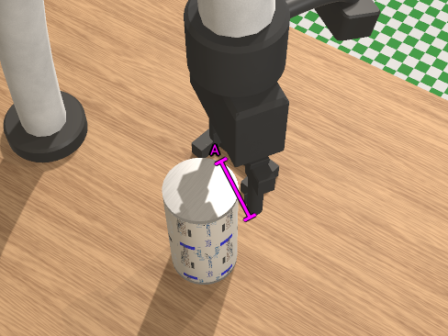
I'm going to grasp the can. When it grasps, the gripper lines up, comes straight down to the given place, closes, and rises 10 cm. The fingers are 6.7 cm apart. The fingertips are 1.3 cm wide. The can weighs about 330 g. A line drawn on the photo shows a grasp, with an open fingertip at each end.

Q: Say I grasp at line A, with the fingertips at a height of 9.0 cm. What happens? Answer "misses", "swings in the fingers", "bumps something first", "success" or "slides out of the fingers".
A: slides out of the fingers
